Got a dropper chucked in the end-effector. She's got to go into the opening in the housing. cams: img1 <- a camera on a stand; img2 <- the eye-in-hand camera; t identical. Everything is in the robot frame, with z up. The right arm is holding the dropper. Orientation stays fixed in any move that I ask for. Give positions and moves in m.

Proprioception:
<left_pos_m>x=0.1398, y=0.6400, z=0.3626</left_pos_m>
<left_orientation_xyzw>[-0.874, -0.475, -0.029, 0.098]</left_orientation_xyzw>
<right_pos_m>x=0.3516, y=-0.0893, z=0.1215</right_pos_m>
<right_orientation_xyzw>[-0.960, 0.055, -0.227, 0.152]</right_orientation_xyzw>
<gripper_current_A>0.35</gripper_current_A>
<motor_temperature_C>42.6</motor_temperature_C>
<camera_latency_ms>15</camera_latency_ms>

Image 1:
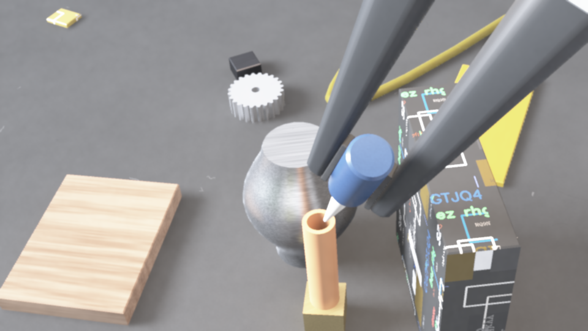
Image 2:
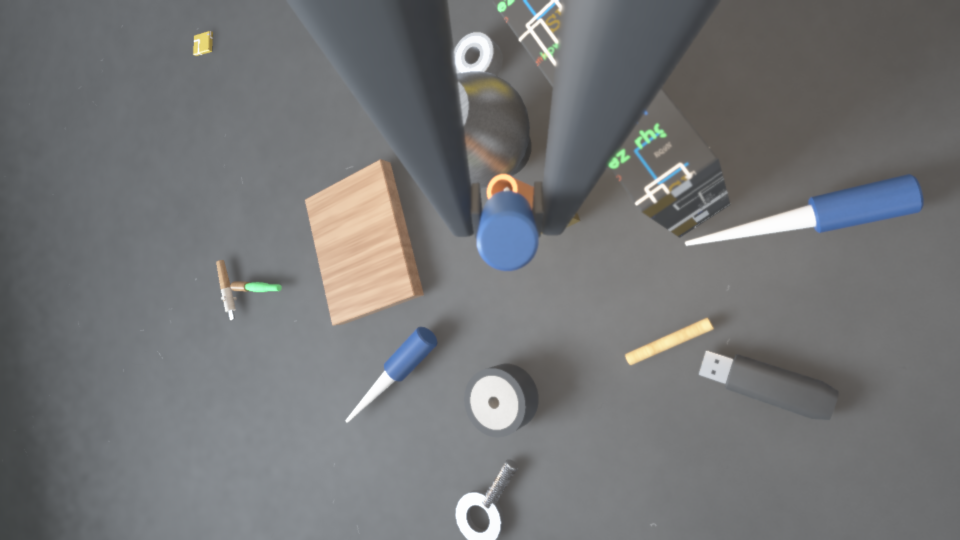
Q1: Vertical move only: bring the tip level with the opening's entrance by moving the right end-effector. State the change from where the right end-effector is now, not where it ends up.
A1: x=0.0000, y=0.0000, z=-0.0031
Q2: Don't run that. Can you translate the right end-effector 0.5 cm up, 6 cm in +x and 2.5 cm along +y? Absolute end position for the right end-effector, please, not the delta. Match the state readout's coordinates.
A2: x=0.4116, y=-0.0643, z=0.1265
